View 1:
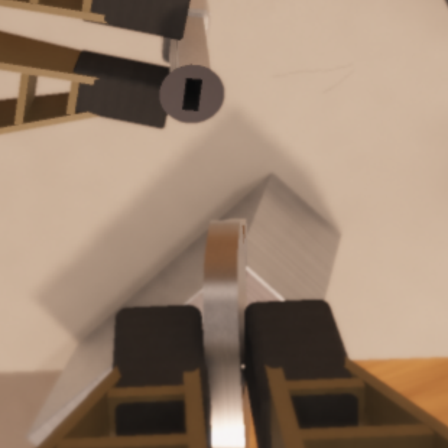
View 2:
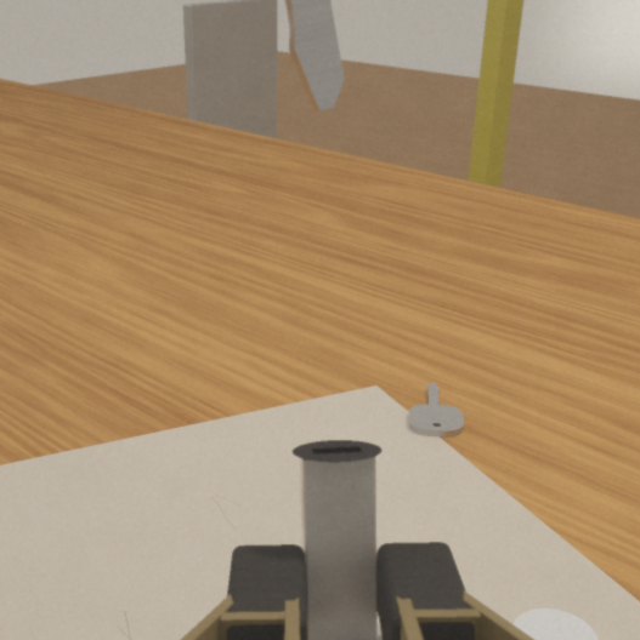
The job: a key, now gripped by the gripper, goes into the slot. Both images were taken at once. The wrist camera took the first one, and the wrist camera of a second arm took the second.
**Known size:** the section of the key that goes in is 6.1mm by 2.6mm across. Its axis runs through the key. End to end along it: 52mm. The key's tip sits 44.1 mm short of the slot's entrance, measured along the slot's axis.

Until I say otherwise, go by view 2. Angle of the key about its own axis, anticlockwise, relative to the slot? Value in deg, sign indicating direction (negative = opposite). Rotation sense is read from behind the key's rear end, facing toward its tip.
10
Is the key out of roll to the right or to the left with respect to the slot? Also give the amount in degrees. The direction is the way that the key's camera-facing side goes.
right, 10°
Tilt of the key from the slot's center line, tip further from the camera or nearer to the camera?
further
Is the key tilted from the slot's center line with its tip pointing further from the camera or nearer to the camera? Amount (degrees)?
further, 9°
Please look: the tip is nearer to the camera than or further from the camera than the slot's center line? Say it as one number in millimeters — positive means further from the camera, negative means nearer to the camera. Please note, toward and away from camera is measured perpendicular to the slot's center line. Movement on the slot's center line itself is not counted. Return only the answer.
5
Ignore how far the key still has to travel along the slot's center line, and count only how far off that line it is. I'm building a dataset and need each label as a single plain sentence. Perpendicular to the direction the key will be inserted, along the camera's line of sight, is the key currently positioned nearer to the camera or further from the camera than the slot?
It is positioned further from the camera.
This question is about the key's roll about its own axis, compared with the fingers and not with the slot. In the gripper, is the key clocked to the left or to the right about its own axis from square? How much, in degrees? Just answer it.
right, 2°
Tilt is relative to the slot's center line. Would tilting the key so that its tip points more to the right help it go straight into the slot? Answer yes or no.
no
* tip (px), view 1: [238, 224]
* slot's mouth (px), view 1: [192, 94]
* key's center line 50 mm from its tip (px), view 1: [225, 394]
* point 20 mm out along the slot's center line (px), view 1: [197, 146]
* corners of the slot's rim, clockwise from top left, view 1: [186, 77], [202, 79], [198, 111], [181, 109]
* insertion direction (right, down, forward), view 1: [-0.01, -0.49, 0.87]
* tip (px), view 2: [323, 109]
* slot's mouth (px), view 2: [336, 450]
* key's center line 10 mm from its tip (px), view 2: [308, 26]
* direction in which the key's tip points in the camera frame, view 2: [0.22, 0.91, 0.36]
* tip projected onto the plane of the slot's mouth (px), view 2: [330, 442]
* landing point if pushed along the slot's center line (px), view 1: [218, 95]
